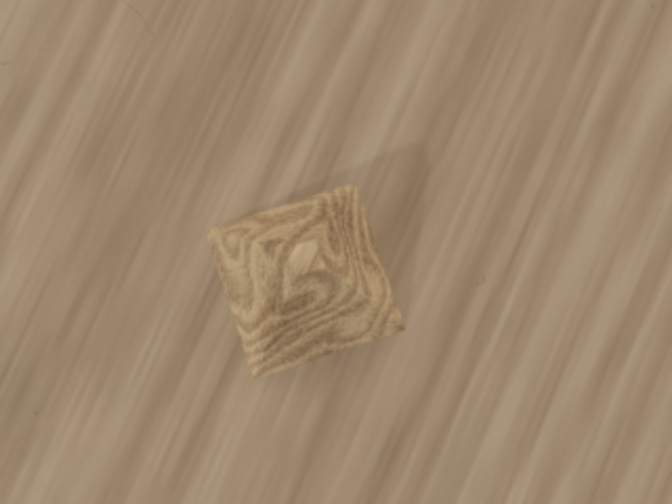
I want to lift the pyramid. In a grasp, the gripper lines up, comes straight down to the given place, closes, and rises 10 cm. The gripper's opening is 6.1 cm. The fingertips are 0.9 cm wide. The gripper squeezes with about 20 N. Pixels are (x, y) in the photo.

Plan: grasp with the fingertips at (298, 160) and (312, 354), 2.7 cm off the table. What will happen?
It slips out of the fingers as they lift.
